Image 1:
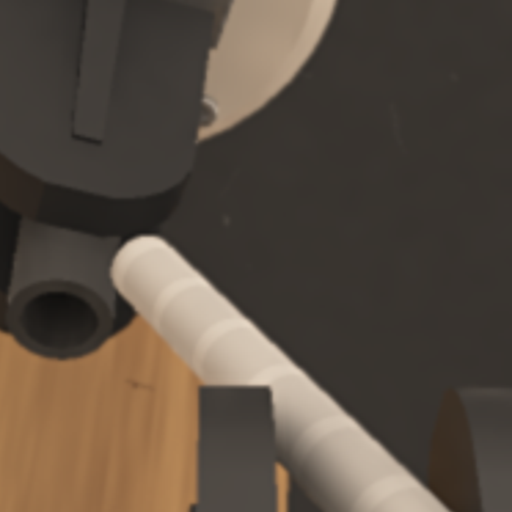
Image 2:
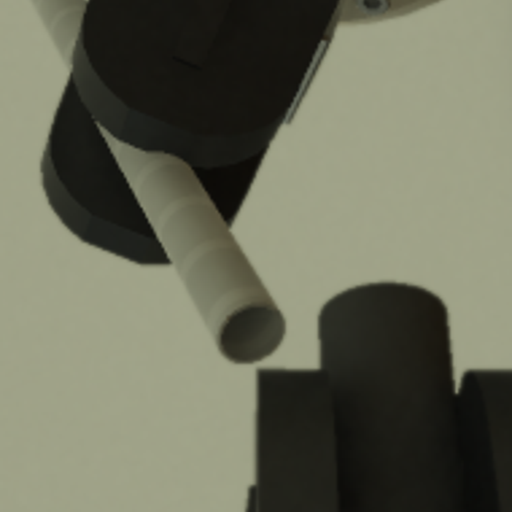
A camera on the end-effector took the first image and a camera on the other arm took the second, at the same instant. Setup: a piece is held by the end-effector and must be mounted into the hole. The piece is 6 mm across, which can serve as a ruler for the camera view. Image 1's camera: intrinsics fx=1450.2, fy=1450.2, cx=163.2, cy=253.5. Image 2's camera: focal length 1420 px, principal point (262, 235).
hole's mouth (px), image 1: (59, 320)
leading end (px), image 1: (142, 267)
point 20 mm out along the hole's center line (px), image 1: (40, 480)
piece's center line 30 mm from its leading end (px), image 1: (309, 435)
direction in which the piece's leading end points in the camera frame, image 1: [-0.41, -0.40, 0.82]
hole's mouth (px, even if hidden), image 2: (382, 318)
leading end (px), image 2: (251, 333)
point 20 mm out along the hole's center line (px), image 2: (369, 123)
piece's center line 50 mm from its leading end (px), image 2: (106, 83)
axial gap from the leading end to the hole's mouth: 1.9 mm
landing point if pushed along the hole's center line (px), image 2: (251, 354)
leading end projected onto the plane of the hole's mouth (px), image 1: (143, 253)

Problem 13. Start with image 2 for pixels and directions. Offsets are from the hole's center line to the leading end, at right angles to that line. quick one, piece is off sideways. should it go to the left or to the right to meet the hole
to the right

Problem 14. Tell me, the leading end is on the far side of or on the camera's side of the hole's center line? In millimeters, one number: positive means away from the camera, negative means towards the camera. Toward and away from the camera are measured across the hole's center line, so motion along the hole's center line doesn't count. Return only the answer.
4.8

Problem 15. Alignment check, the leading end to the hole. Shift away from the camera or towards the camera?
towards

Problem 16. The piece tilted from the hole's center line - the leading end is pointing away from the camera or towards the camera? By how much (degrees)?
towards, 21.3°

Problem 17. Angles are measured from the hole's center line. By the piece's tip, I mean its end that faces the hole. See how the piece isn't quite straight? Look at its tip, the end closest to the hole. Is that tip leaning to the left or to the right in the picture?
Right

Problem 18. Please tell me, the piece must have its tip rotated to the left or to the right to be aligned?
To the left.
